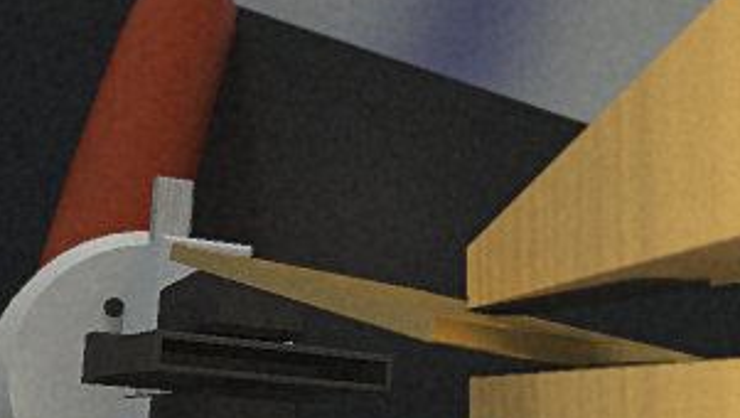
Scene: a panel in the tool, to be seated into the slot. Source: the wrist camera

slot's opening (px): (279, 362)
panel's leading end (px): (299, 275)
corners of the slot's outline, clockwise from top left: (162, 337), (387, 361), (385, 385), (160, 363)
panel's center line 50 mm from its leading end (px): (449, 315)
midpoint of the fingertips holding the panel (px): (493, 344)
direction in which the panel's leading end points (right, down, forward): [-0.51, -0.16, 0.85]
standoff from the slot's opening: 30 mm
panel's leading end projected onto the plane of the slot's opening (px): (234, 291)
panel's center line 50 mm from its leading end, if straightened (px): (459, 236)
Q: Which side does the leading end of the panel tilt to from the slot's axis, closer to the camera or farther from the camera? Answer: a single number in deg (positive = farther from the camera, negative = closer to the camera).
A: 2.9
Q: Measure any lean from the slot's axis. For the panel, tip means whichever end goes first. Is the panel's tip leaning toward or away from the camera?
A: It's leaning away from the camera.
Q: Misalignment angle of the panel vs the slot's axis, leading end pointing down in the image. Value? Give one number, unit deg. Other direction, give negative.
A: -10.2
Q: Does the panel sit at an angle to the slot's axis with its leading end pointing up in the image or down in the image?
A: up
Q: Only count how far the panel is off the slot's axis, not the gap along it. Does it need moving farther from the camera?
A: Yes.
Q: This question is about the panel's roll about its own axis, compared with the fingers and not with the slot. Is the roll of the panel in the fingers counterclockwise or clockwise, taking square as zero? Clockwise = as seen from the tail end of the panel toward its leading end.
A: clockwise
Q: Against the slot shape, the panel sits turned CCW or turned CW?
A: CW
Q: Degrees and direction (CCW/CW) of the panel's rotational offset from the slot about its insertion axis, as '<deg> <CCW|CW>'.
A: 2.6 CW
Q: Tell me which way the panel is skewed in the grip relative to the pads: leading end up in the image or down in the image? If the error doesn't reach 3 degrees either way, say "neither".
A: up
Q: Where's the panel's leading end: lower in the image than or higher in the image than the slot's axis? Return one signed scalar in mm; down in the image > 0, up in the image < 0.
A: -13
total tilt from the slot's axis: 10.6 degrees
